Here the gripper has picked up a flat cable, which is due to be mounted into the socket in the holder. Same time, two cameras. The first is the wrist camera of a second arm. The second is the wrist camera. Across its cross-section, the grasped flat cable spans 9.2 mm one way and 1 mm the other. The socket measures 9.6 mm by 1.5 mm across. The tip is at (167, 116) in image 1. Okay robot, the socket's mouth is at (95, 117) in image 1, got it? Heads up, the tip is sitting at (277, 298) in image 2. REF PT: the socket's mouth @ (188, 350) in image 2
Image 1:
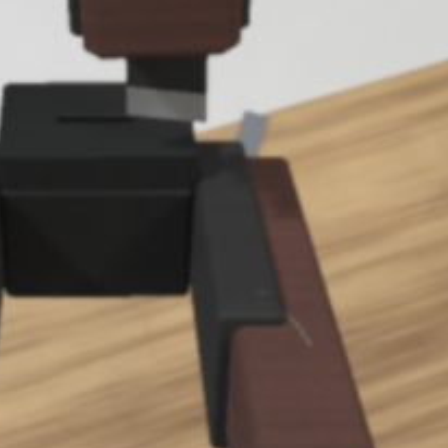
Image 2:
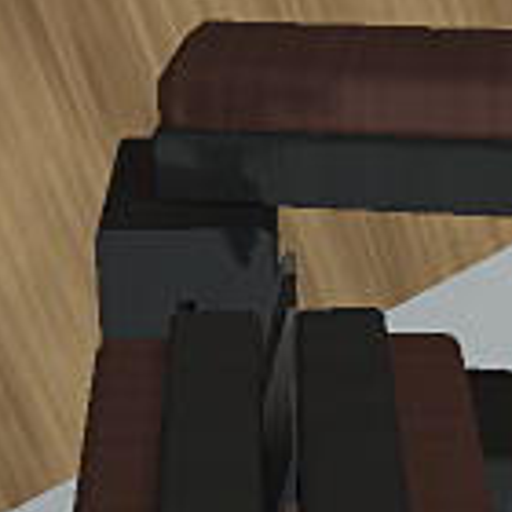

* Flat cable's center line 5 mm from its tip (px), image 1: (166, 81)
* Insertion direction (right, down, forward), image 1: [0.02, 0.82, 0.57]
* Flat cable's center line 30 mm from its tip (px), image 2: (282, 494)
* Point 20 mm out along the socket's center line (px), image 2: (174, 463)
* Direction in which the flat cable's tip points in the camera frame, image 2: [0.02, -0.42, 0.91]
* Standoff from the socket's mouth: 0.0063 m
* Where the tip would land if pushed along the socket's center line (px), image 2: (278, 267)
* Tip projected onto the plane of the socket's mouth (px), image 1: (165, 159)
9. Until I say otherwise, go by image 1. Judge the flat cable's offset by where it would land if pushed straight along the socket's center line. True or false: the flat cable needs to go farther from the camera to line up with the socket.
True
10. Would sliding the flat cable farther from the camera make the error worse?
No
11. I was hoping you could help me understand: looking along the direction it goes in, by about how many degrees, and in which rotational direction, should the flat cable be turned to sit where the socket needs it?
14° counterclockwise
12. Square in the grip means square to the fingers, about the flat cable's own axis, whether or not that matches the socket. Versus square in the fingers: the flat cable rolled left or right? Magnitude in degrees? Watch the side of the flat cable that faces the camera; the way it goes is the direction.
Left, 14 deg
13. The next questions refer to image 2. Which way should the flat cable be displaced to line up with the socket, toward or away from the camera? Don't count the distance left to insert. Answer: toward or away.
away
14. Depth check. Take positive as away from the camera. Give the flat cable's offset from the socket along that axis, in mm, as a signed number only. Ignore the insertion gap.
-9.1
